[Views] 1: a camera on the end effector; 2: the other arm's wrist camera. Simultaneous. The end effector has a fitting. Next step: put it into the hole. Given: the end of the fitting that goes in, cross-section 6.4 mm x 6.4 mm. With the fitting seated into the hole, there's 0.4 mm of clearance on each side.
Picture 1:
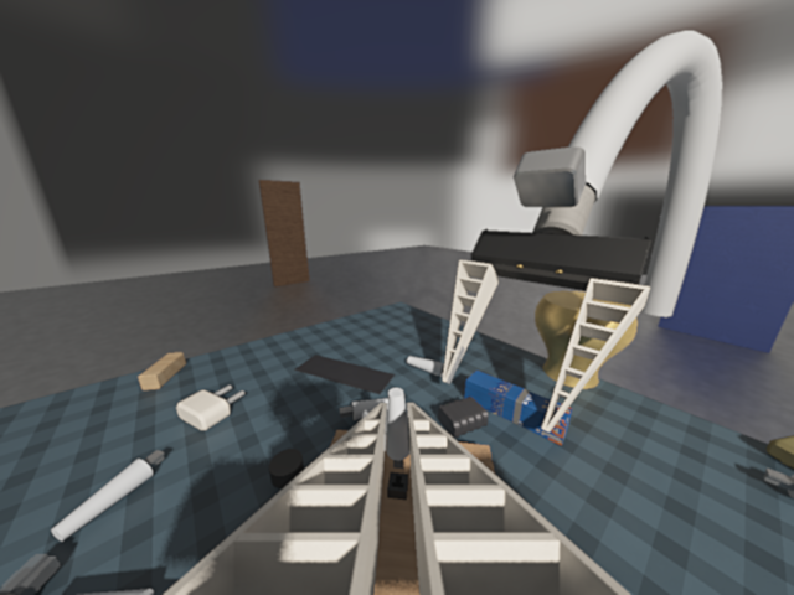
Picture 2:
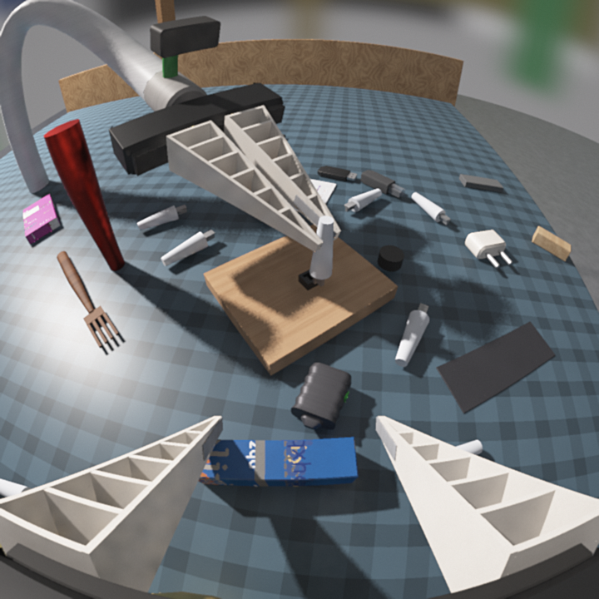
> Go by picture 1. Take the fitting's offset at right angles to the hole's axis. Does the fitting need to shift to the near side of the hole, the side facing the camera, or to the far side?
near

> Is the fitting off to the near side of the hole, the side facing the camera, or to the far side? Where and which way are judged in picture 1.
far

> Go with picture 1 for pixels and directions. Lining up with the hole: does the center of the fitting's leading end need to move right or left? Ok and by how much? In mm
Left, 1 mm

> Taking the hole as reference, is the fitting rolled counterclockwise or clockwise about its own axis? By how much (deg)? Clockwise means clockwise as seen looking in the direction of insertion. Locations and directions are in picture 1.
Can't tell exactly from this view: probably between 18° clockwise and 10° counterclockwise. I'd look again from closer, or from another side.

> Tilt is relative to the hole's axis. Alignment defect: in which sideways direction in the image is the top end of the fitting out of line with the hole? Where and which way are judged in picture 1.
Left
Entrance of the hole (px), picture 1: (398, 481)
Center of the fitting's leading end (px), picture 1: (399, 464)
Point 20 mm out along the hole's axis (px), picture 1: (398, 455)
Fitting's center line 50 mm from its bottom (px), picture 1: (396, 396)
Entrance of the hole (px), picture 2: (309, 276)
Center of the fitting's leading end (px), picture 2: (319, 283)
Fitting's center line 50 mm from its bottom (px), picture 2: (326, 223)
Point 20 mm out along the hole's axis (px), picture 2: (310, 255)
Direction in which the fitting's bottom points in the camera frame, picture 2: [-0.04, 0.67, 0.75]
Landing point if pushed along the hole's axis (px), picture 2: (319, 284)
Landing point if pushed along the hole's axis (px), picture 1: (399, 465)
